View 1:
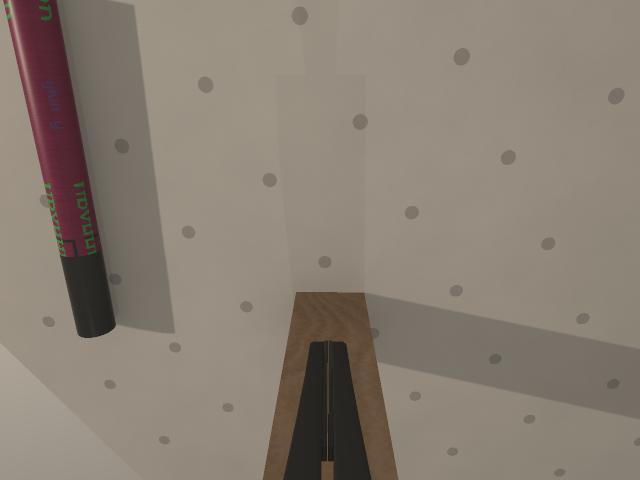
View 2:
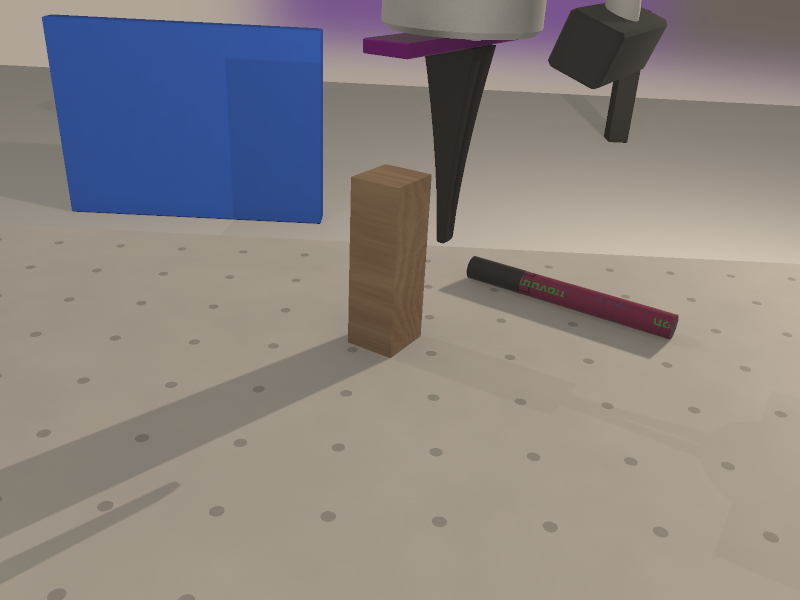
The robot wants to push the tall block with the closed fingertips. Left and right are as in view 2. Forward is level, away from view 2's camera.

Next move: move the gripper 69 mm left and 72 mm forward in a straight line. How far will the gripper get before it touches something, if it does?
About 16 mm
